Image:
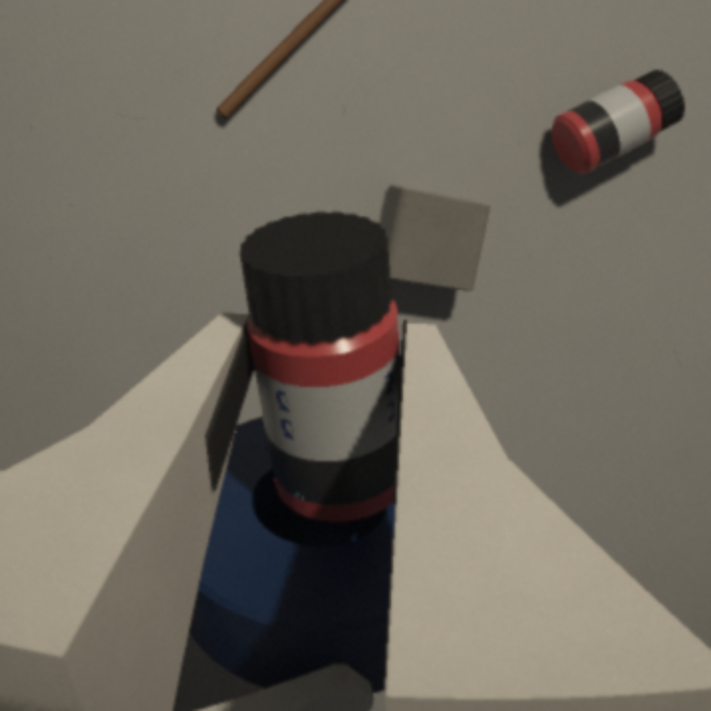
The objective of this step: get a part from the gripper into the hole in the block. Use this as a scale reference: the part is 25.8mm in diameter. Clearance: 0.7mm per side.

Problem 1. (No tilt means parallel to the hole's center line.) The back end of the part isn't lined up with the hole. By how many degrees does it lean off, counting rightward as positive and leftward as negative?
-5°

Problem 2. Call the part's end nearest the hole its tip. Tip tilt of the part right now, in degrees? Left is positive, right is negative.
-5°

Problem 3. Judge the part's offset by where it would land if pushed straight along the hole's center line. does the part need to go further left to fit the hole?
yes

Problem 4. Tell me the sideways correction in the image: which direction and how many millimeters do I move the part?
Left, 4.7 mm

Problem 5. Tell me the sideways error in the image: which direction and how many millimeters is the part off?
Right, 4.7 mm
